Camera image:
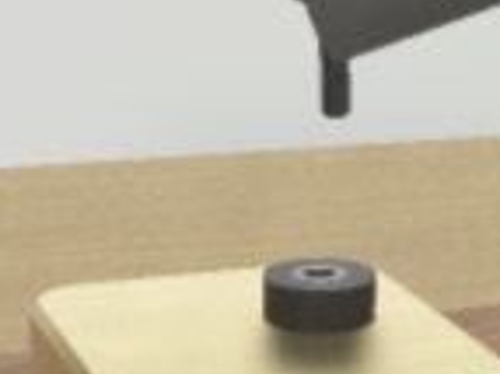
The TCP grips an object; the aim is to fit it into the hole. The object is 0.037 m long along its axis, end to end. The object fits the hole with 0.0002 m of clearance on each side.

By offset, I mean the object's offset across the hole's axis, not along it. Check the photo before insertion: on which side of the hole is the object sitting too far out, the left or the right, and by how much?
The right, 1.8 mm
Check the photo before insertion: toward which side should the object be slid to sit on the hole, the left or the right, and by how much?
The left, 1.8 mm
